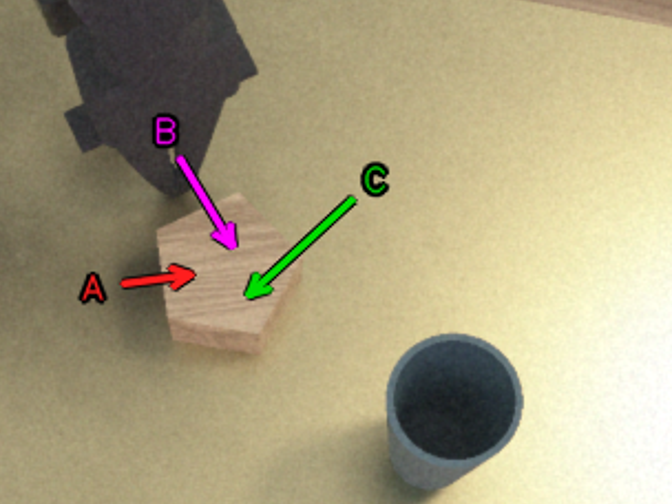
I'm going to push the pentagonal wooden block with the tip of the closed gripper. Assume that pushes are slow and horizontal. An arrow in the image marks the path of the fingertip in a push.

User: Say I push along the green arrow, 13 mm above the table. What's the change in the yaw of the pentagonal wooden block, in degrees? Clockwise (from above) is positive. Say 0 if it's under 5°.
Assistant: 28
